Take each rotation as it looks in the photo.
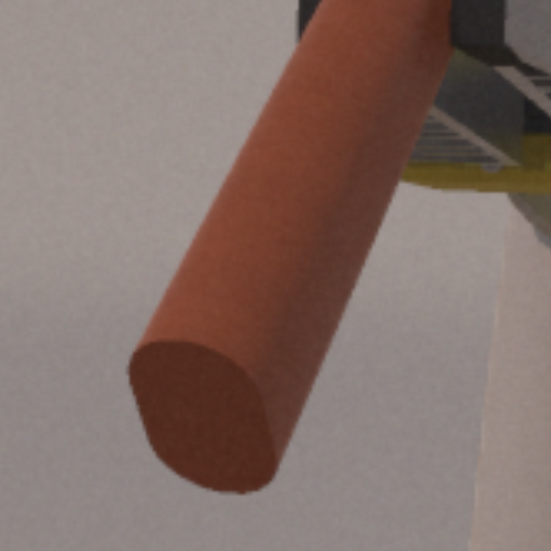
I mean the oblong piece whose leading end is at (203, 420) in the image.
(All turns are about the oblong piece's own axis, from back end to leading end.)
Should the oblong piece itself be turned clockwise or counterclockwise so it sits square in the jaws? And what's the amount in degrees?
Counterclockwise, 5°

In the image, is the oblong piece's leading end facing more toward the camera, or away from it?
Toward
